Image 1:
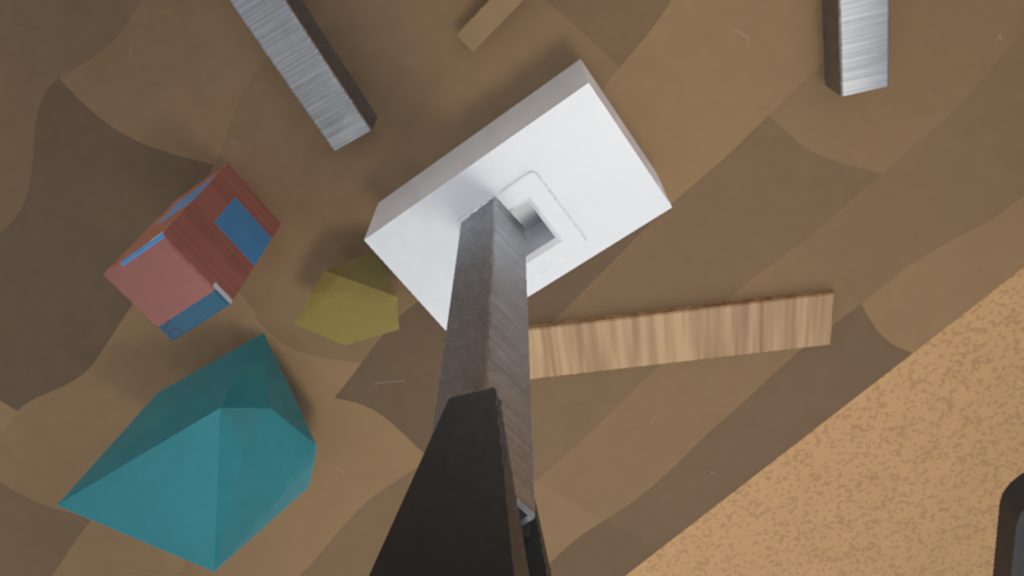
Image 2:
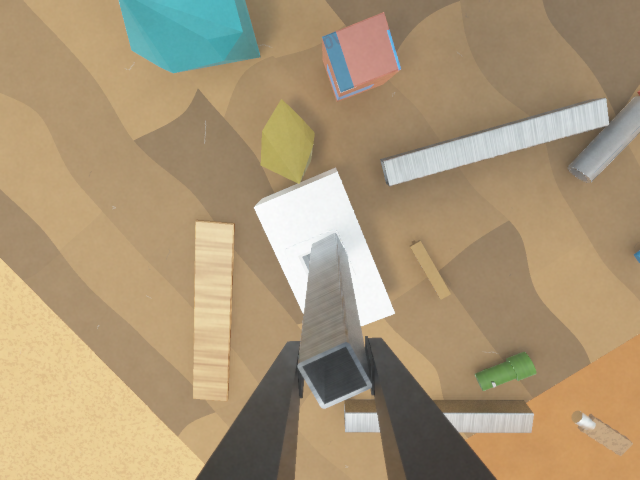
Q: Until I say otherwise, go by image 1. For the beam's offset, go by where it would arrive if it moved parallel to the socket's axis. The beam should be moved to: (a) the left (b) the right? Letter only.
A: b
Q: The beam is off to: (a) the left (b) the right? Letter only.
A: a
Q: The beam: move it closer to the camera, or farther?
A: Farther
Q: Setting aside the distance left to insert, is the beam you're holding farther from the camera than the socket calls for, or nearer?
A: Nearer
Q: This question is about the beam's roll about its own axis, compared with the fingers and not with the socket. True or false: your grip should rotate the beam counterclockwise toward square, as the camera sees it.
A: False
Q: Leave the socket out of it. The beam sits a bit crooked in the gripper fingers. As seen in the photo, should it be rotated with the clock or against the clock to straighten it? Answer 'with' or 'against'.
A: with
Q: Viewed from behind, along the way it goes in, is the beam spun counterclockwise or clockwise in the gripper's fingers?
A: counterclockwise
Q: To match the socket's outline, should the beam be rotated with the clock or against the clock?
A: with
